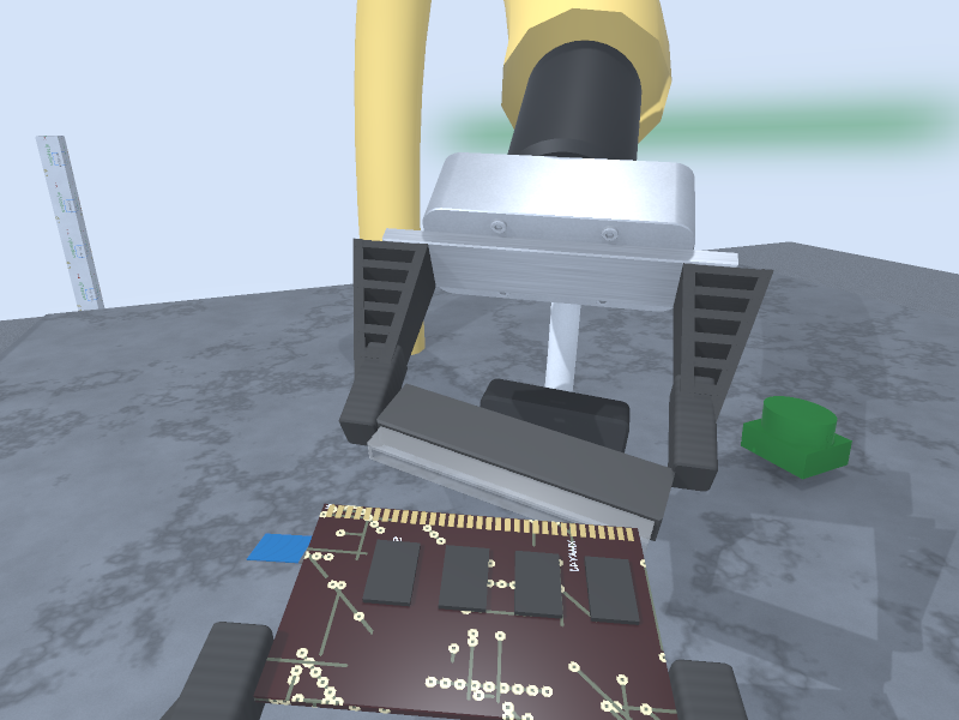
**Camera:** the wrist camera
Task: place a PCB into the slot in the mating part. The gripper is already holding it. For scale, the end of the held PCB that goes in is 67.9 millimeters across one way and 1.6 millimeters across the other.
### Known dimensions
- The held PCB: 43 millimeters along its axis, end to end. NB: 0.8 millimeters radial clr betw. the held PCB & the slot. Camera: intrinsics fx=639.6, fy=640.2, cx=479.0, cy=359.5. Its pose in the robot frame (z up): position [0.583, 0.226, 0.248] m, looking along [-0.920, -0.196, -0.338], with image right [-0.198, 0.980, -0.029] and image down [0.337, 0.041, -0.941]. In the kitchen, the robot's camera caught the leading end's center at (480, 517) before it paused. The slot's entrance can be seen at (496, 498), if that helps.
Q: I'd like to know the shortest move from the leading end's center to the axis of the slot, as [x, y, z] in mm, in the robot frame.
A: [-3.0, -2.2, -8.2]

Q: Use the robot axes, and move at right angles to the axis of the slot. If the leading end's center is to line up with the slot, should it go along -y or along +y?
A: -y

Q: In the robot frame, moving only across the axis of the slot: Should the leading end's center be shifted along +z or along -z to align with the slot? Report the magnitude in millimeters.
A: -z, 8.2 mm

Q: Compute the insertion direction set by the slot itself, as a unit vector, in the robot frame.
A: [-0.93, 0.23, 0.28]

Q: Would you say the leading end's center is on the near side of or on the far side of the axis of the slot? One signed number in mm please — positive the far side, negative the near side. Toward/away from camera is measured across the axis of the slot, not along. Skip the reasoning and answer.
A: -8.9

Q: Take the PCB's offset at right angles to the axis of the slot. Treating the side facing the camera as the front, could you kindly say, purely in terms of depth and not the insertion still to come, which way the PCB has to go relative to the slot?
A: Toward the back

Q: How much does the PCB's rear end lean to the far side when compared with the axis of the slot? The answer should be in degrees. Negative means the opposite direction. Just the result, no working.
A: -13

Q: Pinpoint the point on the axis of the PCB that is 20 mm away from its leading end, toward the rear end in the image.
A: (474, 594)

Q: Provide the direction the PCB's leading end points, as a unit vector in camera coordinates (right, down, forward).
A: [0.05, -0.52, 0.85]

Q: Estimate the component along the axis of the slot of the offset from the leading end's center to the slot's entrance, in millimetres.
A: 13.0 mm

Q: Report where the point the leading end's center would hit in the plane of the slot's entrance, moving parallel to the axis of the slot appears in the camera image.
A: (503, 475)
